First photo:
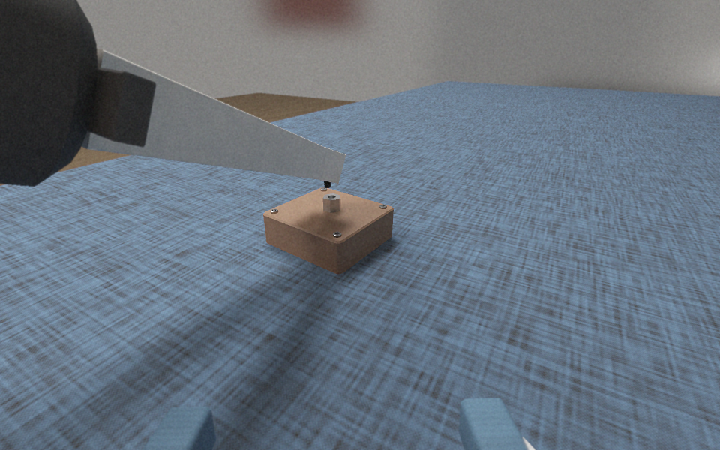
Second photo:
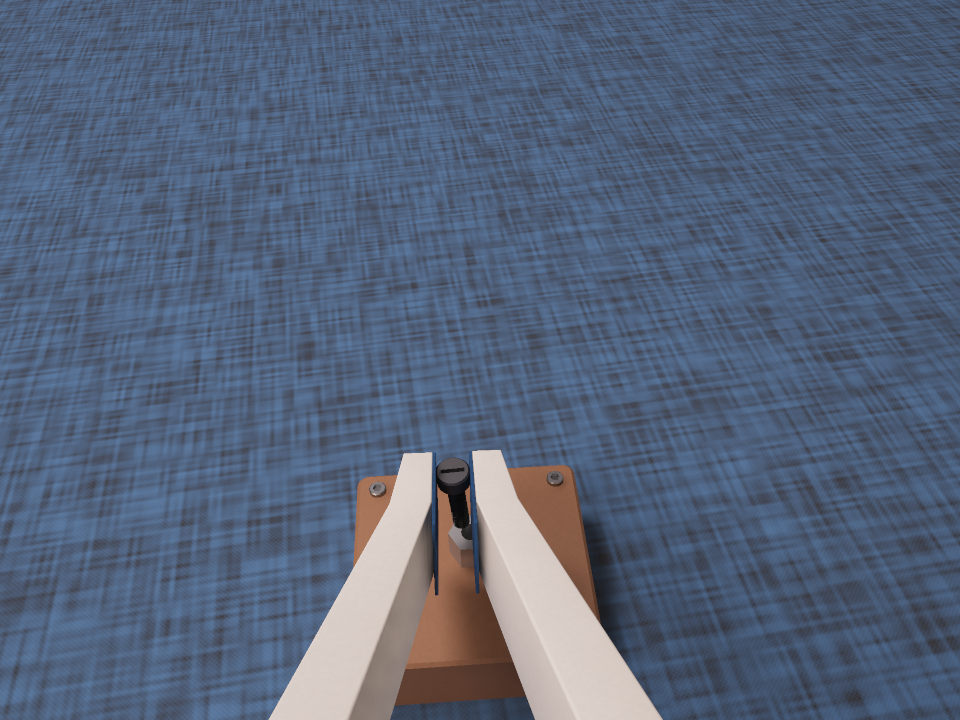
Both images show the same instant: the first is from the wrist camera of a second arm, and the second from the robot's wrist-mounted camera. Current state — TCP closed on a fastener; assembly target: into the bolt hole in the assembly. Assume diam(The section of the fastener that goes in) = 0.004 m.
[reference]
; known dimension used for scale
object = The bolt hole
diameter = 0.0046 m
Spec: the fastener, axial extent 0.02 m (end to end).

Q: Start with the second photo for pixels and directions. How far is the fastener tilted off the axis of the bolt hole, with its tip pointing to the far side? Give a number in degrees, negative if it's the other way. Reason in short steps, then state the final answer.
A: If it were straight, the fastener would be seen about 35° from end-on
It's seen about 33° from end-on
Its rear end leans 35 - 33 = 2° to the near side, so its tip points to the far side
So: 2
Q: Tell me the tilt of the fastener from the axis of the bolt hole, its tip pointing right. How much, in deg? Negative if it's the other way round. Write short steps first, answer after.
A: Tip at (461, 521)
20 mm back along its center line: (452, 471)
If it were straight, that would be at (458, 468)
The difference has a component of 5.9 px left
At about 4.62 px/mm, that's 5.9 / 4.62 = 1.3 mm
Its rear end leans asin(1.3 / 20) = 4° that way, so its tip points right
So: 4
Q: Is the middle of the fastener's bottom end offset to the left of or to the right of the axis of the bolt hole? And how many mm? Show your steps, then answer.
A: Tip at (461, 521), bolt hole at (470, 531)
Gap along the axis ≈ 5.8 mm
Pushed straight in, it lands at (462, 535)
Its miss has a component of 8.5 px left
Scale that way ≈ 4.19 px/mm
Offset = 8.5 / 4.19 = 2.0 mm
So: 2.0 mm left
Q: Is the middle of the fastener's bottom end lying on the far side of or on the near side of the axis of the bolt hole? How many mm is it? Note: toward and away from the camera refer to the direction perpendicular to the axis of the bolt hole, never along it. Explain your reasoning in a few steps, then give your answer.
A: The second photo: tip at (461, 521), bolt hole at (470, 531)
The first photo: tip at (327, 187), bolt hole at (331, 196)
Let g be the gap along the axis, d the offset away from the second photo's camera, and s the offset to the right in the second photo
s ≈ -2.0 mm
In the second photo it looks 2.4 mm out along the axis: 0.56 g + 0.83 d + 0.01 s = 2.4
In the first photo it looks 5.6 mm out along the axis: 0.92 g + 0.29 d - 0.25 s = 5.6
Solving: g = 5.9 mm, d = -1.0 mm
So: 1.0 mm to the near side
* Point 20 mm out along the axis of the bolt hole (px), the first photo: (330, 163)
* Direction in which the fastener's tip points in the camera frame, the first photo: [0.06, 0.90, 0.44]
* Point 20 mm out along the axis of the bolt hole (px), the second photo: (468, 480)
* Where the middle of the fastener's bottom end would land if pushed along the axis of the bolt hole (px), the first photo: (328, 196)
